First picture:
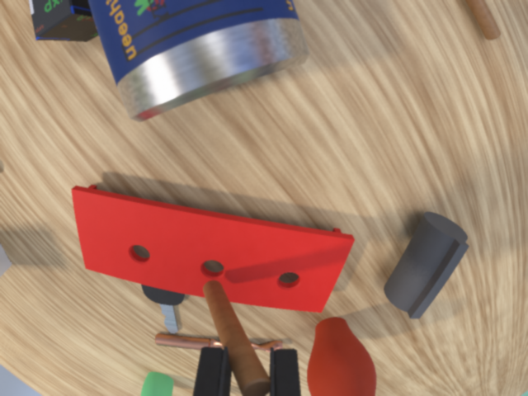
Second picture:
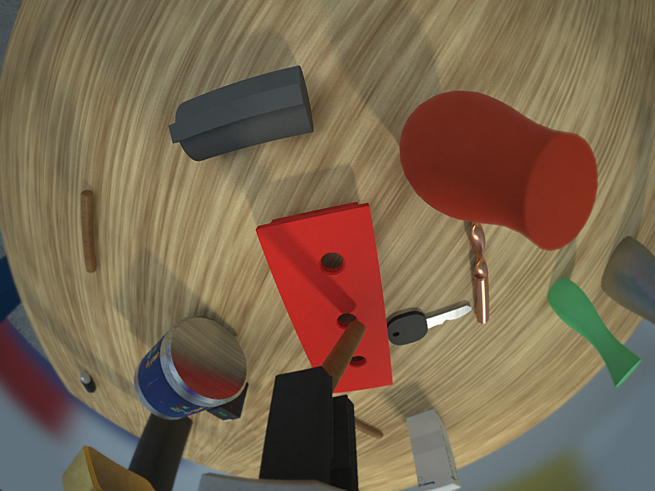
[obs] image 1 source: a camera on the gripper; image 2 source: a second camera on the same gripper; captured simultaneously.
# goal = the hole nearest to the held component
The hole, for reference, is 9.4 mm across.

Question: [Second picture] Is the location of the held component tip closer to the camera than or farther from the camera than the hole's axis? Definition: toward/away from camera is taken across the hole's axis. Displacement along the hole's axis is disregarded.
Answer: Closer
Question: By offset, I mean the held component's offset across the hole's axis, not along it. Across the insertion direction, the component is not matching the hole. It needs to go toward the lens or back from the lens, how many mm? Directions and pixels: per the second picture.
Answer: Back from the lens, 1.6 mm.
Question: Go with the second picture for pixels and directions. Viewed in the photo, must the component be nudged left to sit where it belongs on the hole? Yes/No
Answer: Yes
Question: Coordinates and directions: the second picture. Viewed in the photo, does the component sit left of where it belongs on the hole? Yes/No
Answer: No
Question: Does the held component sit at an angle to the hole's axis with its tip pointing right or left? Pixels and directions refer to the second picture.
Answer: Right
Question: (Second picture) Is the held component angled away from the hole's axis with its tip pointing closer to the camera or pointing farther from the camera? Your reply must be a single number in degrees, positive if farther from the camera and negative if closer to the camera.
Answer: 16.2
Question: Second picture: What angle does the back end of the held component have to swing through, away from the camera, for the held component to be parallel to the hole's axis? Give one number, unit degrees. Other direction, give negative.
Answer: 16.2
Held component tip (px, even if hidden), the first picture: (212, 288)
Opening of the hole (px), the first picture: (213, 269)
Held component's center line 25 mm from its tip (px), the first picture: (226, 322)
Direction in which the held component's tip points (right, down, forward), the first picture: [-0.35, -0.17, 0.92]
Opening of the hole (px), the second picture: (346, 321)
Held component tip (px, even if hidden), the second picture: (357, 328)
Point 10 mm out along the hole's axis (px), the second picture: (348, 337)
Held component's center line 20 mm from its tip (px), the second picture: (342, 353)
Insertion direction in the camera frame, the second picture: [0.00, -0.44, 0.90]
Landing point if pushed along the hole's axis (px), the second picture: (356, 318)
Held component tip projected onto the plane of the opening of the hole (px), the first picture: (214, 277)
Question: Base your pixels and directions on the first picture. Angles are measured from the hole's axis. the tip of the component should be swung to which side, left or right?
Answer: right
